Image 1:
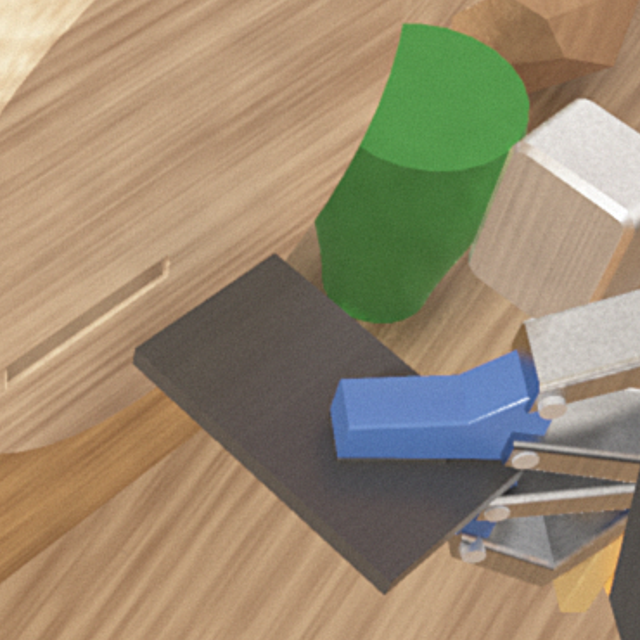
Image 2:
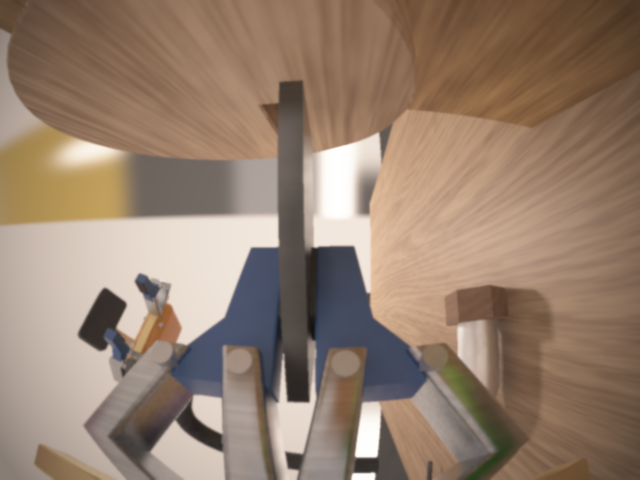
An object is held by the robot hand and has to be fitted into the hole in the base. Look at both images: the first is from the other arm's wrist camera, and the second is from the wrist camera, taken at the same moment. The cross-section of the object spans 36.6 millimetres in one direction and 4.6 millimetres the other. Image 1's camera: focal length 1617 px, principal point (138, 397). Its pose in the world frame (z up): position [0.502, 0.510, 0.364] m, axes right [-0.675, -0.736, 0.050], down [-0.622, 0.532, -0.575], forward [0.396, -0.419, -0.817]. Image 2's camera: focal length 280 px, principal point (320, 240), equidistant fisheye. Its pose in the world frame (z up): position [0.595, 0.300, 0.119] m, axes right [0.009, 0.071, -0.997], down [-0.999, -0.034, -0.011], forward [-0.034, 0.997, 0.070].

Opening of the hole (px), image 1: (89, 320)
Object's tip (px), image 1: (204, 306)
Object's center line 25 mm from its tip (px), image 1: (301, 391)
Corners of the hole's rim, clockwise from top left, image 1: (9, 367), (167, 257), (165, 276), (9, 385)
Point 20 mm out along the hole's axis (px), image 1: (168, 390)
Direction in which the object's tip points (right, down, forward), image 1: [-0.68, -0.63, 0.37]
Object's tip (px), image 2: (299, 117)
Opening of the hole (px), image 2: (282, 128)
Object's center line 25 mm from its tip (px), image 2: (300, 216)
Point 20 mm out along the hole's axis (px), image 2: (280, 185)
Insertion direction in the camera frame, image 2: [0.01, -1.00, -0.03]
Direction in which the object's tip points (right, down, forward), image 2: [-0.02, -1.00, -0.02]
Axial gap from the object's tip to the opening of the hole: 6.4 mm
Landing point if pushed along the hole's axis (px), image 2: (300, 95)
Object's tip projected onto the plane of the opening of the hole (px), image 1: (180, 286)
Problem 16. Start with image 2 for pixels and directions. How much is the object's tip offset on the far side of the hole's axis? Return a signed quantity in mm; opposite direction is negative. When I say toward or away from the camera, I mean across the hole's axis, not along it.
-24.5
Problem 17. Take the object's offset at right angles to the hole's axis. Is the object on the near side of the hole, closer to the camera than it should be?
Yes
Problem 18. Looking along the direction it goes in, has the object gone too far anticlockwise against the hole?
No
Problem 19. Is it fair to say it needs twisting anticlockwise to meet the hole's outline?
Yes
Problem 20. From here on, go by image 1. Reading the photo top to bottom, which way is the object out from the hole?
Toward the top
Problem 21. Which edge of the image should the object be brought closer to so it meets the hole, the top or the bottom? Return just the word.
bottom
